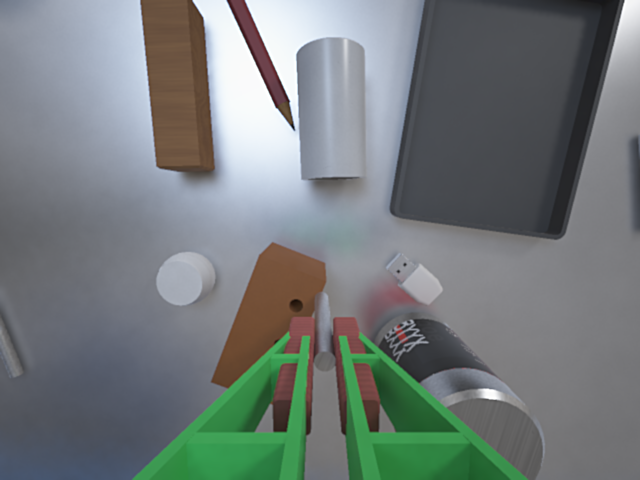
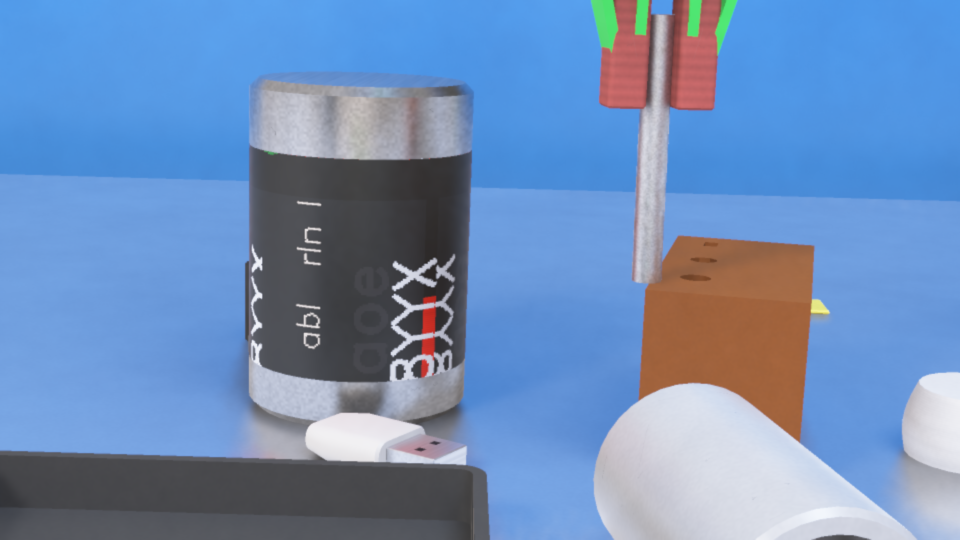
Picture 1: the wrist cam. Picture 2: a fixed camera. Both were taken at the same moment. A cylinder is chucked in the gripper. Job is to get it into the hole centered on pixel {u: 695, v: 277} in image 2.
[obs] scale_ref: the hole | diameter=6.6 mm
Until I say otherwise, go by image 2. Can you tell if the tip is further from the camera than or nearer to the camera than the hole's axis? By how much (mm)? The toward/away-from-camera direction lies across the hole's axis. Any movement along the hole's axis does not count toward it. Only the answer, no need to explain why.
Nearer, 6.8 mm
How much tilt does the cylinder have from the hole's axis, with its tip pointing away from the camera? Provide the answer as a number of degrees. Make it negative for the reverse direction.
0.6
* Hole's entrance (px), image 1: (296, 305)
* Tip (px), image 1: (321, 298)
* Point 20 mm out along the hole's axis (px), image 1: (292, 323)
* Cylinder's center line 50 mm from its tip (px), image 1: (324, 353)
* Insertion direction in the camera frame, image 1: [0.00, -0.14, 0.99]
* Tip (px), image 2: (646, 280)
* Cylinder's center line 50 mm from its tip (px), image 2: (658, 37)
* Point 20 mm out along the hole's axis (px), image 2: (701, 184)
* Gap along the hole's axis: 0.2 mm
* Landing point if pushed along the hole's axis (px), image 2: (646, 281)
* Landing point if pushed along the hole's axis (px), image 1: (321, 298)
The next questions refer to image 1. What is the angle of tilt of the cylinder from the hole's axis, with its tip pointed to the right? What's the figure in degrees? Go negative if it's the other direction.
-0.7
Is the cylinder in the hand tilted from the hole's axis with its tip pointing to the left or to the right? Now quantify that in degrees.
Left, 0.7°
